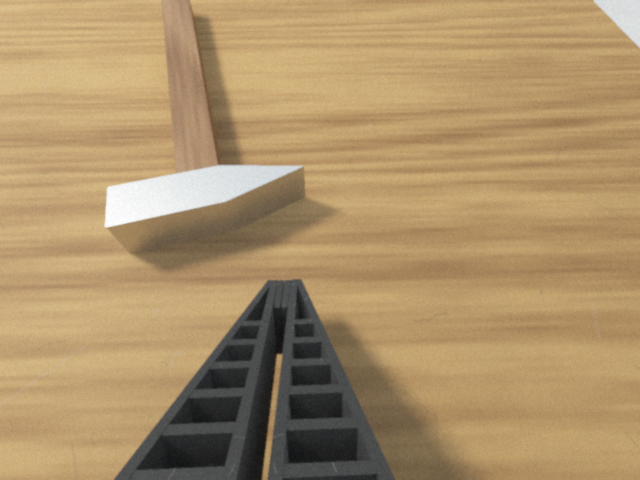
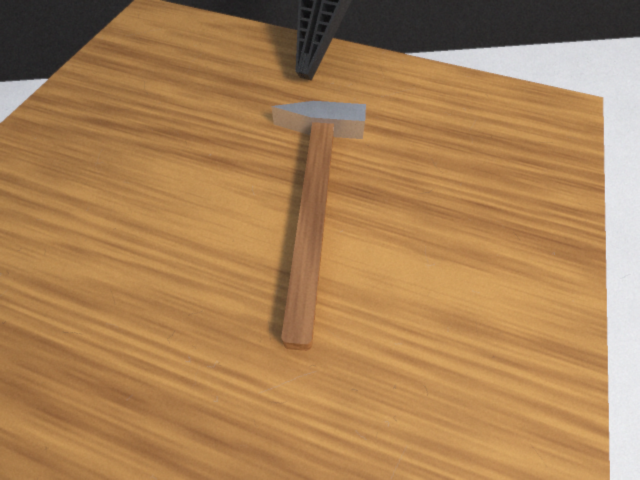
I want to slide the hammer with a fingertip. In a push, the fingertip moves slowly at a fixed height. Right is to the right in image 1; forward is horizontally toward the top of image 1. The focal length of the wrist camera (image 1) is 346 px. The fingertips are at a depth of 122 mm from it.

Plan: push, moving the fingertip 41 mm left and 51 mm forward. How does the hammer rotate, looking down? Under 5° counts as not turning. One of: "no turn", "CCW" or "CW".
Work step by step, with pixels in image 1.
The push goes from [285, 301] to [197, 190].
In image 1, it goes mostly up.
The center of mass is at [195, 182].
The push's line passes through the center of mass.
Pushing up, through the center of mass, slides it with almost no turn.
Answer: no turn

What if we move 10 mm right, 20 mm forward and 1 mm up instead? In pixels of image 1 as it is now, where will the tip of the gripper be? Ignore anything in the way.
[313, 252]

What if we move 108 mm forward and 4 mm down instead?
[297, 115]

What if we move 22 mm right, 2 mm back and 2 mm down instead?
[348, 310]
